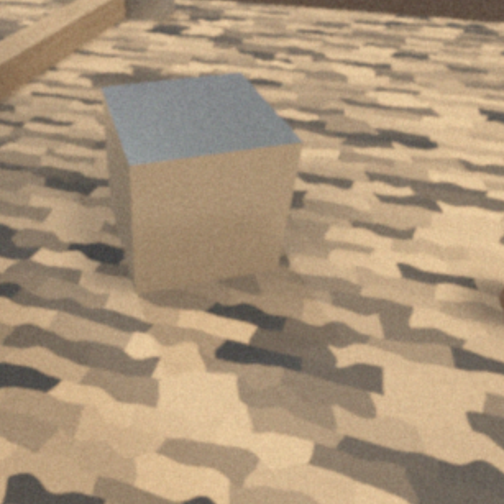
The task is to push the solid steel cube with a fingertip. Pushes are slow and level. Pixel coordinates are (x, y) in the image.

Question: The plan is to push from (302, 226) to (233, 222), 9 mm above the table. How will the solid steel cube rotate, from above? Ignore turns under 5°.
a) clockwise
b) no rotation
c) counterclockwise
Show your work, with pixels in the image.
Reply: In the image, it goes mostly left.
The center of mass is at (190, 179). Projected to the push's height, it's at (188, 219).
The push's line passes through the center of mass.
Pushing left, through the center of mass, slides it with almost no turn.
Answer: b
